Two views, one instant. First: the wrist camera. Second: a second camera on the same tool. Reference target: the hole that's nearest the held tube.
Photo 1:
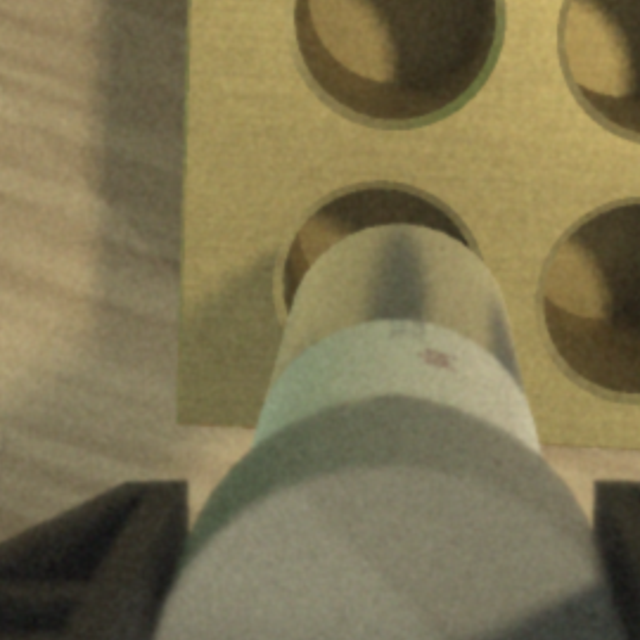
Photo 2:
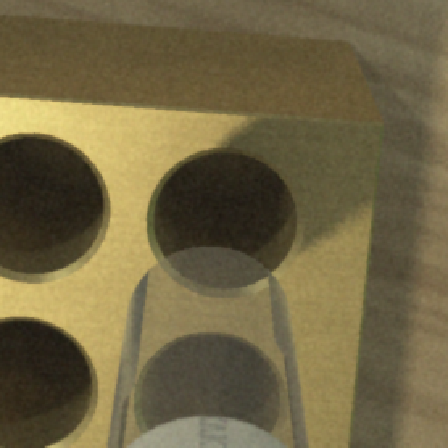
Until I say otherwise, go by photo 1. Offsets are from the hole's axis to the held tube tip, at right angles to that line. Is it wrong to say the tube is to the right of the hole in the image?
No
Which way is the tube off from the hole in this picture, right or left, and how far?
Right, 2.0 mm
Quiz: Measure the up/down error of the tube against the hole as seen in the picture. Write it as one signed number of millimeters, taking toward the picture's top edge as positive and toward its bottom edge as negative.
+2.0 mm
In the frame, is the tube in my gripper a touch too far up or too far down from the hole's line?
up
